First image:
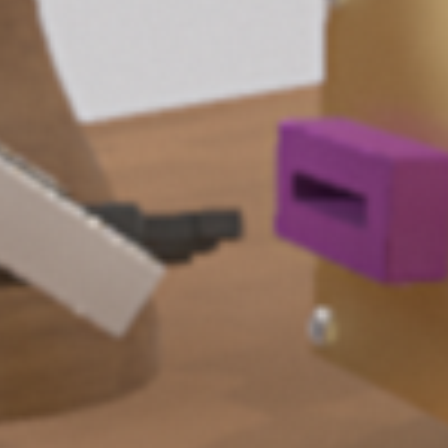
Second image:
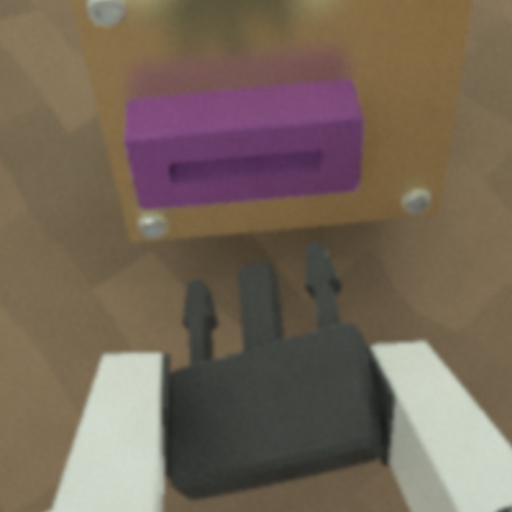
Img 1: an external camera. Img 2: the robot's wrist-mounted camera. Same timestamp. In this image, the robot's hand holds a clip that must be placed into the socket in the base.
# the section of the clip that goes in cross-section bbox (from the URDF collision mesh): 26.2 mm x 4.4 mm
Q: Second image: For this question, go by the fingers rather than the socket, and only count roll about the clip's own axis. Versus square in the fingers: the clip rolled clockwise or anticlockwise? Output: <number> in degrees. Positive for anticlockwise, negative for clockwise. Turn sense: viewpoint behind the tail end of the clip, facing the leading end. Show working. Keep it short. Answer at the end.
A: Across its leading end, its midline runs from [192, 289] to [325, 247]
Square in the fingers, that would run from [184, 271] to [329, 266]
So it's rolled about 26° anticlockwise
Final answer: +26

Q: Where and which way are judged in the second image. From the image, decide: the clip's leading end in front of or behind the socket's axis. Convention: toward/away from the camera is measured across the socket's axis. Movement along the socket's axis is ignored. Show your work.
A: The second image: leading end at [257, 269], socket at [247, 167]
The first image: leading end at [213, 237], socket at [328, 199]
Let g be the gap along the axis, d the offset away from the second image's camera, and s the offset to the right in the second image
s ≈ 0.1 mm
In the second image it looks 16.6 mm out along the axis: 0.72 g + 0.69 d = 16.6
In the first image it looks 4.7 mm across the axis (down is positive): 0.99 d + 0.17 s = 4.7
Solving: g = 18.5 mm, d = 4.7 mm
Final answer: Behind

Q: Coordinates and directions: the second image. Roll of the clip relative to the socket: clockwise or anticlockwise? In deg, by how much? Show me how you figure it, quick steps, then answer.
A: Across its leading end, its midline runs from [192, 289] to [325, 247]
Matched to the socket, that would run from [185, 275] to [329, 262]
So it's rolled about 20° anticlockwise
Final answer: 20° anticlockwise

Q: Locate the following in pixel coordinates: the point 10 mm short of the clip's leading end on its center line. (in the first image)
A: [150, 241]

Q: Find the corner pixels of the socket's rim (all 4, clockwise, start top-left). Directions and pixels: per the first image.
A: [292, 168], [368, 196], [367, 232], [291, 201]

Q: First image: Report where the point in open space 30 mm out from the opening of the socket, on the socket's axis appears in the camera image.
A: [141, 209]

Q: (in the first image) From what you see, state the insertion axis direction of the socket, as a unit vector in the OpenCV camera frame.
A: [0.94, -0.09, 0.32]

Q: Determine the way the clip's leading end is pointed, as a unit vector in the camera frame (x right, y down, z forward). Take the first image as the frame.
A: [0.94, -0.09, 0.32]

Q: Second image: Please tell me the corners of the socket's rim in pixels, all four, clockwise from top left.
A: [167, 163], [324, 149], [324, 170], [171, 184]

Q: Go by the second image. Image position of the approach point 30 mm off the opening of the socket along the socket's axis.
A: [260, 312]

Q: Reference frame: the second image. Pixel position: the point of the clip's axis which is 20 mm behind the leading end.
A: [267, 377]

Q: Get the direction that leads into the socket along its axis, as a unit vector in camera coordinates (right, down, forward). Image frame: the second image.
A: [-0.02, -0.71, 0.71]

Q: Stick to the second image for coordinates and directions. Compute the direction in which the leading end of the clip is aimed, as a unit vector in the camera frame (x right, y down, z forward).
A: [-0.02, -0.71, 0.71]

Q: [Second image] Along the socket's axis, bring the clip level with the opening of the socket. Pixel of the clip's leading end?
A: [249, 185]

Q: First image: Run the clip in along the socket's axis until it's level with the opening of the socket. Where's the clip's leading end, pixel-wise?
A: [327, 230]
